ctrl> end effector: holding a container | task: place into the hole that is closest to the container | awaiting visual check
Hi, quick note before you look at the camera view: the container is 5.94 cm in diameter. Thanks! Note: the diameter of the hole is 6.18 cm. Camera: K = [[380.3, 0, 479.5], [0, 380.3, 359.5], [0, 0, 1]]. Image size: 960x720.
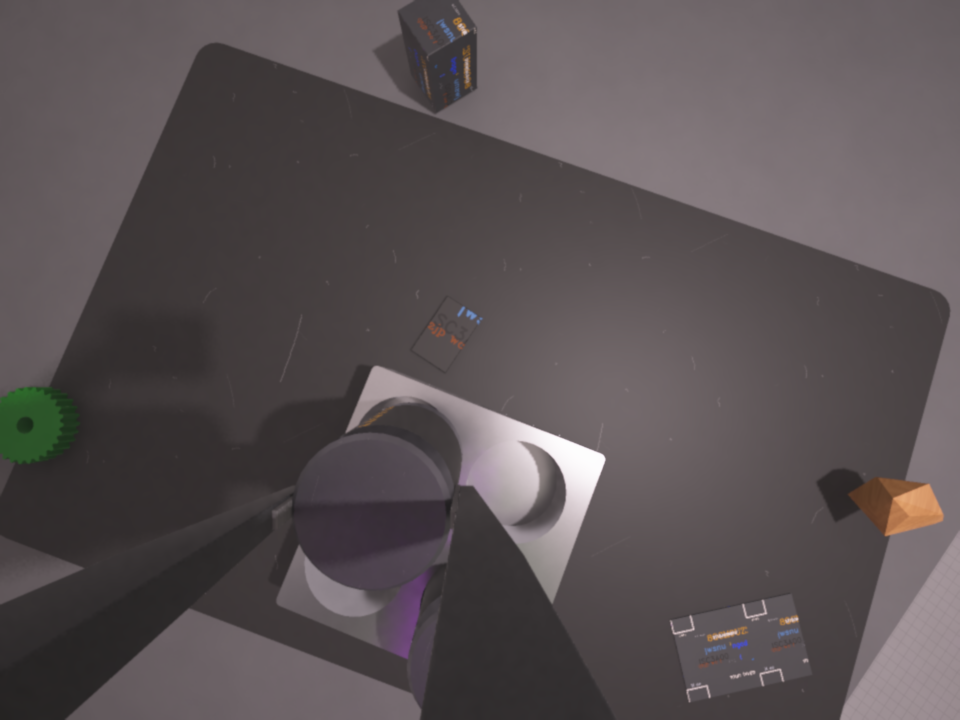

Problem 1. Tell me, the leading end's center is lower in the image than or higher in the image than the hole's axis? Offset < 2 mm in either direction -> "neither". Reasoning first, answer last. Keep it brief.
Leading end at (410, 453), hole at (403, 446)
Gap along the axis ≈ 19.1 mm
Pushed straight in, it lands at (416, 448)
Its miss has a component of 2.2 px down in the image
Scale that way ≈ 1.64 px/mm
Offset = 2.2 / 1.64 = 1.3 mm
Answer: neither
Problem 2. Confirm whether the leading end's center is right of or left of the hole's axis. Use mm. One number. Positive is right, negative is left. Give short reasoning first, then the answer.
Leading end at (410, 453), hole at (403, 446)
Gap along the axis ≈ 19.1 mm
Pushed straight in, it lands at (416, 448)
Its miss has a component of 13.2 px right
Scale that way ≈ 1.62 px/mm
Offset = 13.2 / 1.62 = 8.1 mm
Answer: +8.1
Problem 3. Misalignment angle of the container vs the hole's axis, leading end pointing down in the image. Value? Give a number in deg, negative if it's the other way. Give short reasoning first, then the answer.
Leading end at (410, 453)
50 mm back along its center line: (388, 486)
If it were straight, that would be at (389, 473)
The difference has a component of 13.4 px down in the image
At about 2.34 px/mm, that's 13.4 / 2.34 = 5.7 mm
Its rear end leans asin(5.7 / 50) = 7° that way, so its leading end points up in the image
Answer: -7
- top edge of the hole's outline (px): (403, 396)
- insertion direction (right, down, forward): [0.00, 0.07, 1.00]
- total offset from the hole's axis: 8.2 mm
